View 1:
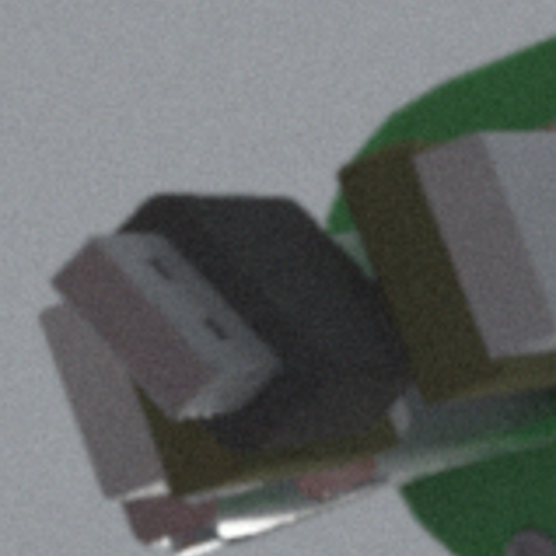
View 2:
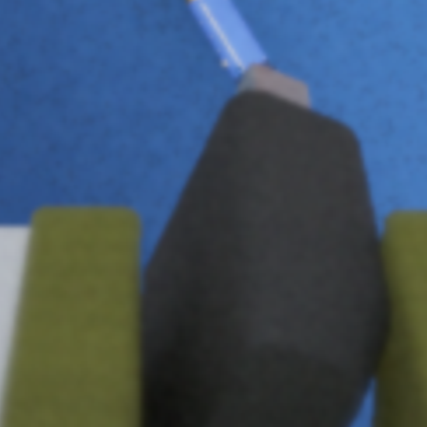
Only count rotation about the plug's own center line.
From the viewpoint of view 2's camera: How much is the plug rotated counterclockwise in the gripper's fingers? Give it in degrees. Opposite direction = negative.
-23.2
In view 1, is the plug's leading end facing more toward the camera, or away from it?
toward
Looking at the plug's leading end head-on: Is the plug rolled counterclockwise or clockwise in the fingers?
counterclockwise
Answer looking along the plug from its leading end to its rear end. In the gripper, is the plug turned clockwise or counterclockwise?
counterclockwise
